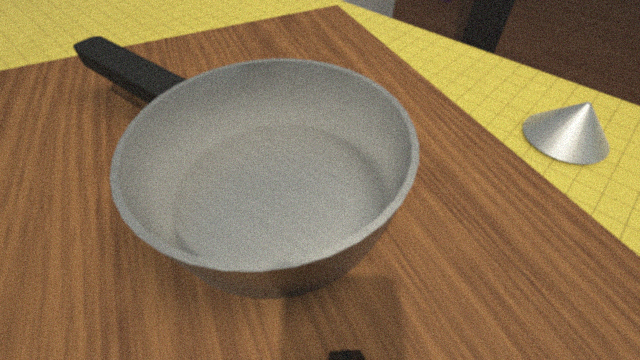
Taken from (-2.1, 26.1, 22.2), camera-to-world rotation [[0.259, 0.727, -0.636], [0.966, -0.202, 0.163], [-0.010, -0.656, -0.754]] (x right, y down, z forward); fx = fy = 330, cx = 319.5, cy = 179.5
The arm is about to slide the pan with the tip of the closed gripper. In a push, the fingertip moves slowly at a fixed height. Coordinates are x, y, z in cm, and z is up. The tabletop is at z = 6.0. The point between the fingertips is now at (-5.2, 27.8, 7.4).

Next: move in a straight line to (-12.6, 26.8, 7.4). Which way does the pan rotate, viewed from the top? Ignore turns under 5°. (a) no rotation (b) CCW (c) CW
a

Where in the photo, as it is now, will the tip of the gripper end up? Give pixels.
(285, 215)

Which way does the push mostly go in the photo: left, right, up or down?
up

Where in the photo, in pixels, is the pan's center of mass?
(266, 169)

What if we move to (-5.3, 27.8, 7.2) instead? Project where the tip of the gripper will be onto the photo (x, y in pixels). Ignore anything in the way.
(343, 353)

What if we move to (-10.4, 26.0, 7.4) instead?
(278, 254)
